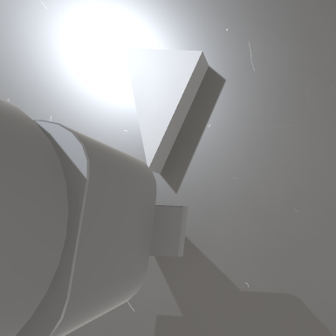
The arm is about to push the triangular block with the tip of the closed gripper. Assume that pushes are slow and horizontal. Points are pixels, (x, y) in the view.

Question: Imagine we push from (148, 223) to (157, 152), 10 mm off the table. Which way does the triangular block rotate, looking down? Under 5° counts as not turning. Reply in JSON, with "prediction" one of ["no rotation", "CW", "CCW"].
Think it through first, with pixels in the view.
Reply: In the view, it goes mostly up.
The center of mass is at (163, 93).
The push's line passes through the center of mass.
Pushing up, through the center of mass, slides it with almost no turn.
Answer: {"prediction": "no rotation"}
